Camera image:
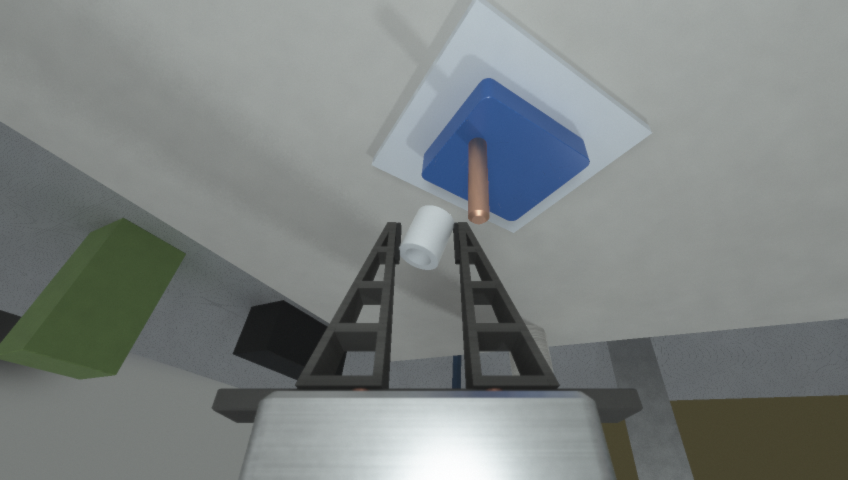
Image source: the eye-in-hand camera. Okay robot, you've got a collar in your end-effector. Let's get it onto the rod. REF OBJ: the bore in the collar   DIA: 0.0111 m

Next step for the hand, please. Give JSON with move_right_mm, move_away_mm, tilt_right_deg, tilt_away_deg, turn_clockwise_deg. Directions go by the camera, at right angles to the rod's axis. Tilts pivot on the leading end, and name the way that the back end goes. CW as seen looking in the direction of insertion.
{"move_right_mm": 19.8, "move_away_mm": 15.1, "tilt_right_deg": 16, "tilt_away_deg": 0, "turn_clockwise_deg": 0}
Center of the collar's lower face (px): [436, 218]
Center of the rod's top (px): [478, 220]
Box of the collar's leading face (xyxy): [417, 204, 454, 232]
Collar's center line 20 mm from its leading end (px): [419, 254]
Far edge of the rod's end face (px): [478, 224]
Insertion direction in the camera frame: [0.07, -0.80, 0.60]
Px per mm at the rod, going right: 2.1
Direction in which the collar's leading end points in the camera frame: [0.35, -0.75, 0.55]
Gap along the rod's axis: 13 mm
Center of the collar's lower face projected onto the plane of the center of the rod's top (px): [437, 197]
